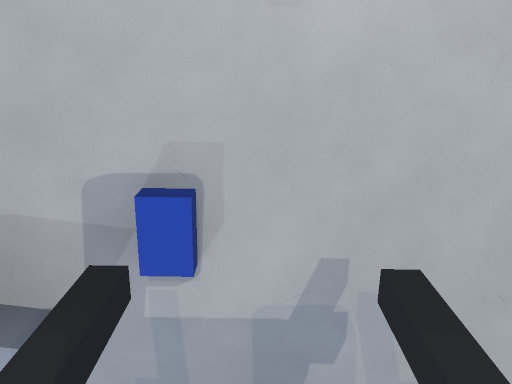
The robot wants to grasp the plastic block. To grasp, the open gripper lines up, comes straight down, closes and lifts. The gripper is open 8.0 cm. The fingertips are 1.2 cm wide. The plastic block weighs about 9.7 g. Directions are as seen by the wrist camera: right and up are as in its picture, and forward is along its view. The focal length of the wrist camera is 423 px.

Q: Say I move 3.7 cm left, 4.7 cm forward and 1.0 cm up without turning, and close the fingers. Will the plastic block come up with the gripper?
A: Yes

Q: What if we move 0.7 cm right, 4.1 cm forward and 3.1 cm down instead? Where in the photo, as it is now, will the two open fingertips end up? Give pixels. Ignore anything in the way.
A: (177, 334) and (367, 337)

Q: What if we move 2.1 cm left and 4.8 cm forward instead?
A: (114, 257) and (297, 259)
